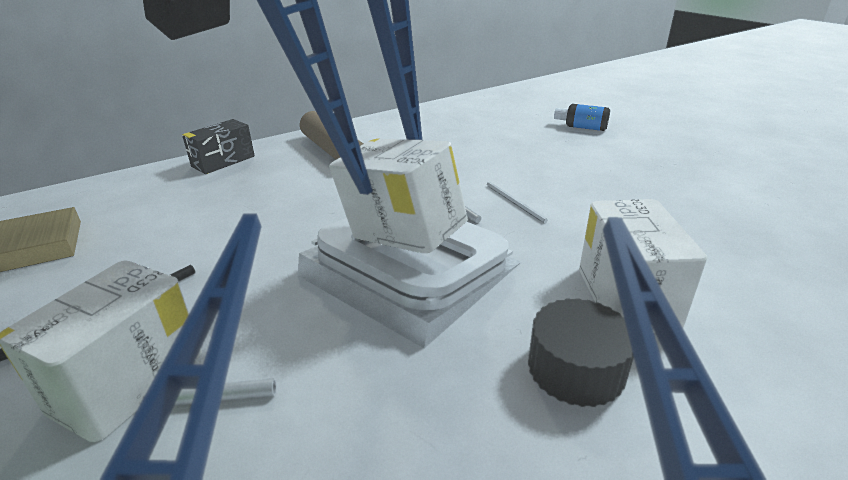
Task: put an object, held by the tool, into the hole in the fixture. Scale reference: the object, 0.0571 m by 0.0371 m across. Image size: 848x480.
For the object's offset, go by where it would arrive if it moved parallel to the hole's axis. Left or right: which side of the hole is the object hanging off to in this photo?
left

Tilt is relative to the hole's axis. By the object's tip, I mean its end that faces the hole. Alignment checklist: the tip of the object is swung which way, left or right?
right

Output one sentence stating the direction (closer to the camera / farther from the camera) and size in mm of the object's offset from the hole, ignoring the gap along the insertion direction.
The object is 2.1 mm closer to the camera.

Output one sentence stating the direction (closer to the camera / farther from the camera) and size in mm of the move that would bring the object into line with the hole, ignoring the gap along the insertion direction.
Move it 2.1 mm farther from the camera.

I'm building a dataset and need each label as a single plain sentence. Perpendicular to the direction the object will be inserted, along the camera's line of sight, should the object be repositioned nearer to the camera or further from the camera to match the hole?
It should be repositioned further from the camera.

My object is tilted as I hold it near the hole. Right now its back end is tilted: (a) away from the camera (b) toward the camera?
b
